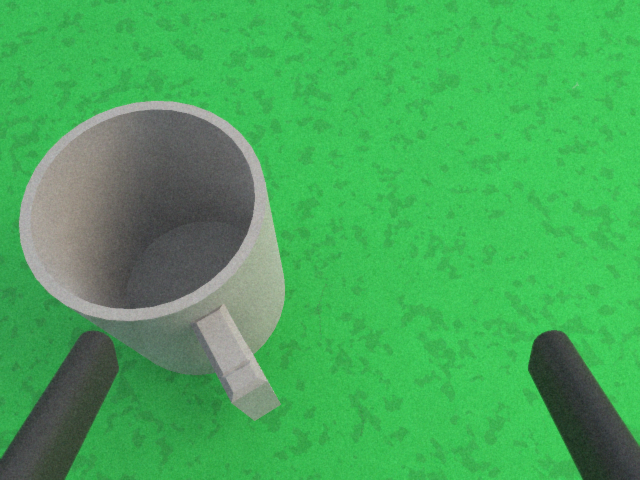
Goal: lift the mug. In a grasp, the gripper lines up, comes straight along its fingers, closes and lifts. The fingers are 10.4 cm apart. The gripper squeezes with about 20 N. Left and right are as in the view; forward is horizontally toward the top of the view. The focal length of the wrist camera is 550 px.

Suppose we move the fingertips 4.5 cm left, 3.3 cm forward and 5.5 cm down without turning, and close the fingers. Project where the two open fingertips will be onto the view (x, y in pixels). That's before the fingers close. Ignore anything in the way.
(59, 295) and (341, 295)

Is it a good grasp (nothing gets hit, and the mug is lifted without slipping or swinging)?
Yes

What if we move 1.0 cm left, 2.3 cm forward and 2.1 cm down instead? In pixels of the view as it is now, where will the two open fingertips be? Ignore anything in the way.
(119, 291) and (462, 291)

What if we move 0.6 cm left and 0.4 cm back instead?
(91, 372) and (509, 372)

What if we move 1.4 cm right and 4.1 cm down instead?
(203, 380) and (528, 380)

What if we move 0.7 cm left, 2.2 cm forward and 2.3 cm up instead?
(64, 237) and (518, 236)

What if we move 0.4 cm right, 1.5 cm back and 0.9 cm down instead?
(133, 422) and (541, 422)

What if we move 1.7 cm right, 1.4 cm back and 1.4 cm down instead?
(192, 418) and (584, 418)

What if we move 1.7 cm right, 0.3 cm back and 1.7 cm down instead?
(198, 377) and (573, 377)

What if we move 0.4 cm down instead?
(121, 358) and (524, 357)
